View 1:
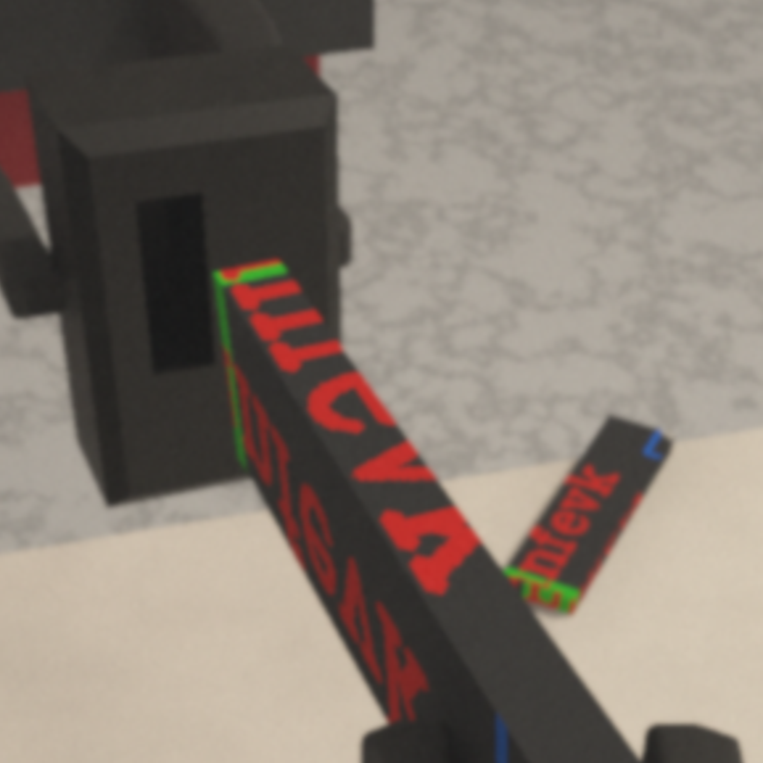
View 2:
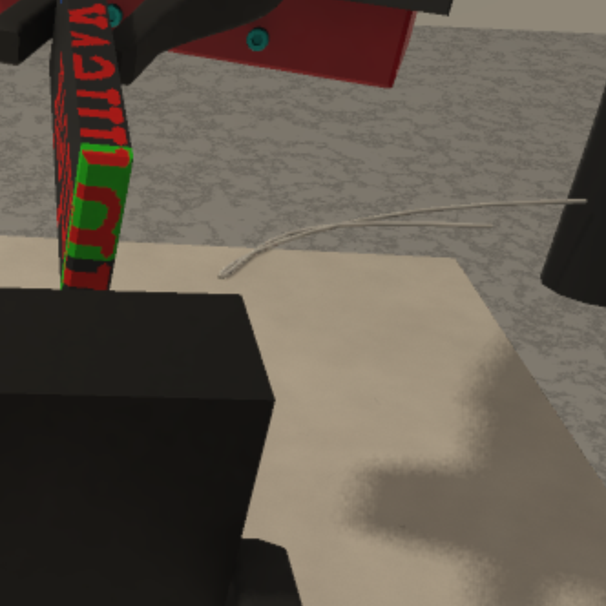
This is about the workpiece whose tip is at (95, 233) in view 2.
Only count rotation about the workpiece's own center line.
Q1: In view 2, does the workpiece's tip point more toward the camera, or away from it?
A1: toward
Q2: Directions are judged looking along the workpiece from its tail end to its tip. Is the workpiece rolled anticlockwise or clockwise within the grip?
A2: anticlockwise
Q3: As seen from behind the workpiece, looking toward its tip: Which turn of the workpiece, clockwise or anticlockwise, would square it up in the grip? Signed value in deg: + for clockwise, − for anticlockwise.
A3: 4
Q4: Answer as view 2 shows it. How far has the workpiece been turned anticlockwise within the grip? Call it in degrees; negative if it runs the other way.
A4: -4
